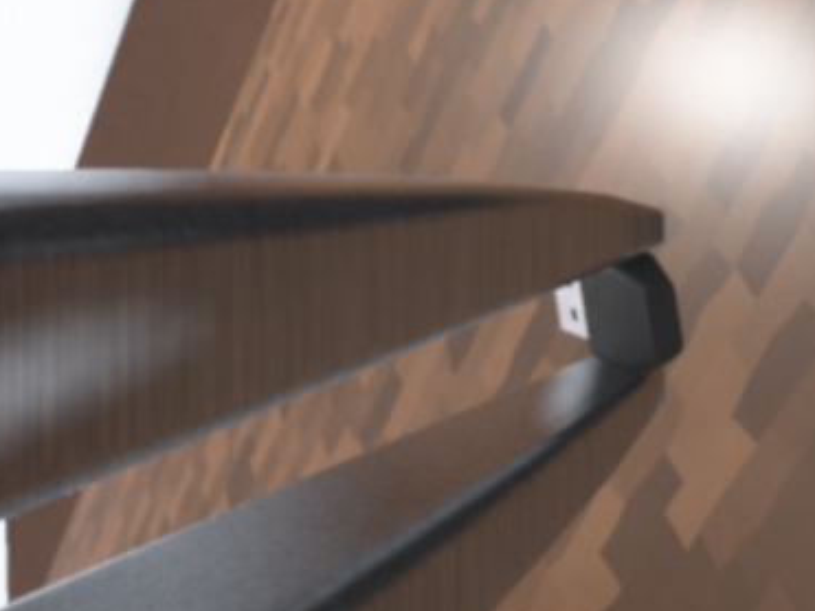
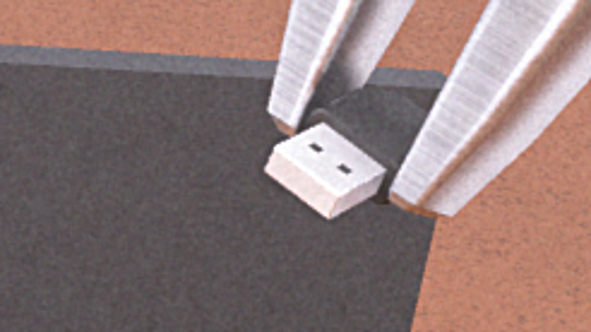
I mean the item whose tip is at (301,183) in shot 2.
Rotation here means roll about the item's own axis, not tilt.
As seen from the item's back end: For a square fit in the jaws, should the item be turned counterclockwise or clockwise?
Clockwise

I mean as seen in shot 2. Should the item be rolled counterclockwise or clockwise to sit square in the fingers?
Counterclockwise

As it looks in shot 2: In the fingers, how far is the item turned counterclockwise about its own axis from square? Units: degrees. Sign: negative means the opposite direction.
-8

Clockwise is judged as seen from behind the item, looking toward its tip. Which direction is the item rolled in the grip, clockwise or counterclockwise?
Counterclockwise
